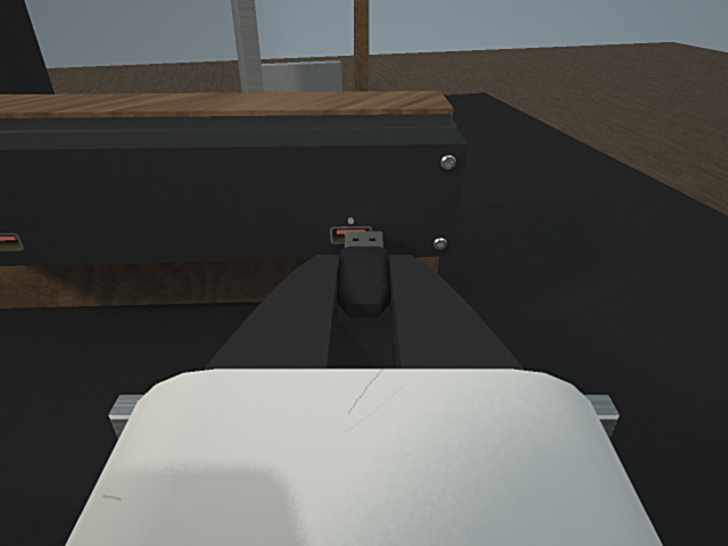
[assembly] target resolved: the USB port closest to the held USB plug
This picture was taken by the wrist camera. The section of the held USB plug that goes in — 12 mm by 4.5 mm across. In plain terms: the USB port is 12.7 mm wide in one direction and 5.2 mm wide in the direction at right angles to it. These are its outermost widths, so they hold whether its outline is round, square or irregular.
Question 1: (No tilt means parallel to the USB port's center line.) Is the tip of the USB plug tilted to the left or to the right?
The tip is tilted to the right.
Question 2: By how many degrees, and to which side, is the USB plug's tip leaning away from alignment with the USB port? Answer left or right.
3 degrees, right
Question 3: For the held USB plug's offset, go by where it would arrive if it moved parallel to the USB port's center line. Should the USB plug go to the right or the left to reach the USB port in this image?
The left
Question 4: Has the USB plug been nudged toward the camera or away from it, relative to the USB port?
Toward it
